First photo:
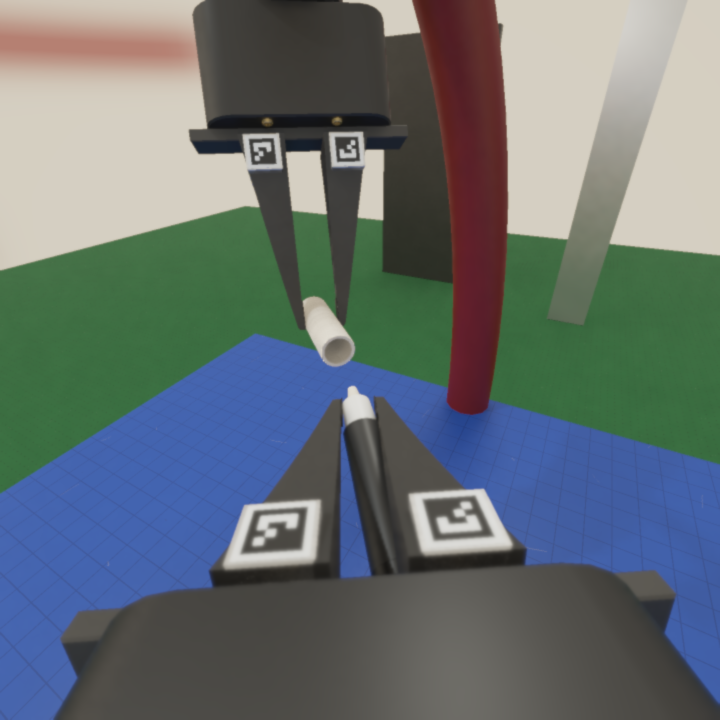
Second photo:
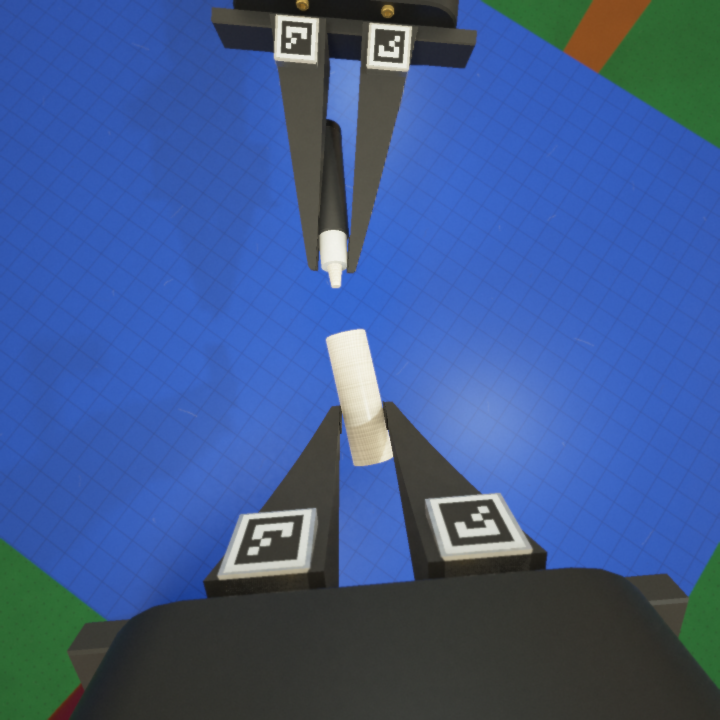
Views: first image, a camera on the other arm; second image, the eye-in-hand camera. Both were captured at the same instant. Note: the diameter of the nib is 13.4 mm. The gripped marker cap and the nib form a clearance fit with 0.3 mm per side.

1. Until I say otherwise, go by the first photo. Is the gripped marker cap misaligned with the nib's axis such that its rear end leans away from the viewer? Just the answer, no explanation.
Yes

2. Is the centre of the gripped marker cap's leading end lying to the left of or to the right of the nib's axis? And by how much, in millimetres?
2.0 mm left

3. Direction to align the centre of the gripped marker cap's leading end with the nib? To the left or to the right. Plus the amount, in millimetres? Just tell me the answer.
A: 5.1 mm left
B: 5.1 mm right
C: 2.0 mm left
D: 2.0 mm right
D

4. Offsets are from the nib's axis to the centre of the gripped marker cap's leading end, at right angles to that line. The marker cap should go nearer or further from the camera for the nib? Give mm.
Further, 4.5 mm.

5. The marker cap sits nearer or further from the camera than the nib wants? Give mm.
Nearer, 4.5 mm.

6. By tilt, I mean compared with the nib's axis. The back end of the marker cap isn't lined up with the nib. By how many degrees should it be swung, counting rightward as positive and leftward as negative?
+9°

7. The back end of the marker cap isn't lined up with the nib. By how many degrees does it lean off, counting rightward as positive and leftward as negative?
-9°

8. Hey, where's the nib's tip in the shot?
(352, 389)

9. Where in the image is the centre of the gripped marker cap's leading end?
(338, 351)

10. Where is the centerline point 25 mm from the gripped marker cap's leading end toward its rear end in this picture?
(325, 330)

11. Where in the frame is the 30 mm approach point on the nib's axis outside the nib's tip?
(342, 350)

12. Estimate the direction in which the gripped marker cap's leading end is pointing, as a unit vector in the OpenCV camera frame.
[0.33, 0.47, -0.82]

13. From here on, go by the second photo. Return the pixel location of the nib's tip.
(336, 286)

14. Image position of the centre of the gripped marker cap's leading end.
(345, 334)

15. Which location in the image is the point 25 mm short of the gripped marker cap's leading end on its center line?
(358, 390)

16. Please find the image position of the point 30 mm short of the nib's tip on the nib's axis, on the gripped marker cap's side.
(340, 350)

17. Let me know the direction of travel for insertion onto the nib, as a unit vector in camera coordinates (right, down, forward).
[-0.08, -0.97, 0.21]

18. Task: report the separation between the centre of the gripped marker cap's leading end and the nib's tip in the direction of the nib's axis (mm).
24.2

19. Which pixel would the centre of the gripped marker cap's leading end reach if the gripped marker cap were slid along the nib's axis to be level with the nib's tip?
(341, 282)

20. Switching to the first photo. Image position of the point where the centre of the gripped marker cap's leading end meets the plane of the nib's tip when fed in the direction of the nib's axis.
(345, 383)

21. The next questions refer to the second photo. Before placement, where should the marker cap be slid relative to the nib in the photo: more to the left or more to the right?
It should be slid more to the left.

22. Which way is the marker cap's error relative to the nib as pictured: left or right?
Right
